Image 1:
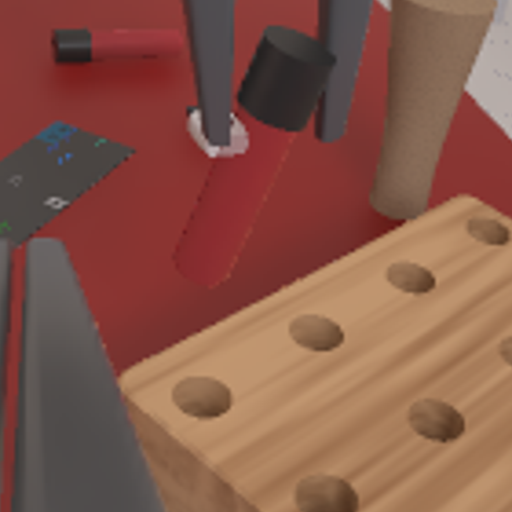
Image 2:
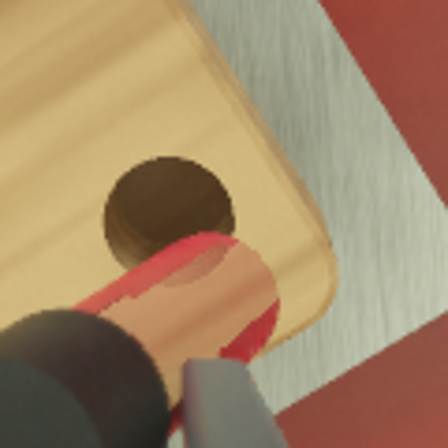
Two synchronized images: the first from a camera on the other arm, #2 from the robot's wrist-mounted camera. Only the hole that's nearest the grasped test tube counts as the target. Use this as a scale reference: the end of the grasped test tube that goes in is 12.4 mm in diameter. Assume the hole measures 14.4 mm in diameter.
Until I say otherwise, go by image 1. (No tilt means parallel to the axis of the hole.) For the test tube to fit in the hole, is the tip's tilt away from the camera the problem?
No
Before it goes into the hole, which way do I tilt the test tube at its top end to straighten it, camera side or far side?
Camera side
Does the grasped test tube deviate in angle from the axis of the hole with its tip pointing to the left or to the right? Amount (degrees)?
left, 14.4 deg
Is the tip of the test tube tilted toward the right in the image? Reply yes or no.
no
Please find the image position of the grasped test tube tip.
[199, 269]
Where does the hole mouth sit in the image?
[202, 396]
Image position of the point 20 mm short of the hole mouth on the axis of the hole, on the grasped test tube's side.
[213, 330]
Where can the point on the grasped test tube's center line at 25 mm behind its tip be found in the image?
[243, 172]
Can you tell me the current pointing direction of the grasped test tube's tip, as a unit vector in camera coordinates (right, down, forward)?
[-0.29, 0.78, 0.56]
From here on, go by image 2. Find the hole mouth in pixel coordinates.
[168, 222]
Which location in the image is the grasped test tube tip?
[214, 299]
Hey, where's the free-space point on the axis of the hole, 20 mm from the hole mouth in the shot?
[163, 259]
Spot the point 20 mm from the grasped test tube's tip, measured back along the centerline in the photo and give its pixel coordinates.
[150, 349]
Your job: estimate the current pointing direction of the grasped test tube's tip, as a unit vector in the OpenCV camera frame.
[0.31, -0.24, 0.92]
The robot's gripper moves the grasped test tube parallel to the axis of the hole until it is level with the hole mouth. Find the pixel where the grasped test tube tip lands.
[215, 224]
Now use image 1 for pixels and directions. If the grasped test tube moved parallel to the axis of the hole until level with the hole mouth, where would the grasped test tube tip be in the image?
[180, 397]
